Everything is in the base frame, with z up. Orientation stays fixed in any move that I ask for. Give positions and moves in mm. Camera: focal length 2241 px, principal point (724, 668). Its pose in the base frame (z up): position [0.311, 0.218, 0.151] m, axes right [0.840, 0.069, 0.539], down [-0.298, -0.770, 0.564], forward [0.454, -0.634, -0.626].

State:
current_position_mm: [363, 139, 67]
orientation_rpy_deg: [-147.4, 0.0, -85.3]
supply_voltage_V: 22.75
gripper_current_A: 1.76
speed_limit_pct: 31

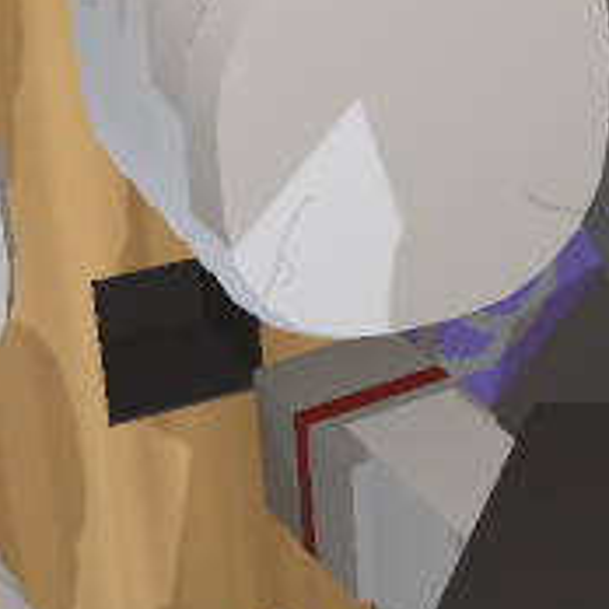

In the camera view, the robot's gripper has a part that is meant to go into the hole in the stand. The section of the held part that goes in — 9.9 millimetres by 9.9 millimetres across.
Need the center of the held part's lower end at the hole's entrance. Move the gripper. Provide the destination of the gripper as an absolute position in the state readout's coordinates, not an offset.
[360, 136, 51]
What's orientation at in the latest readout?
[-147.4, 0.0, -85.3]
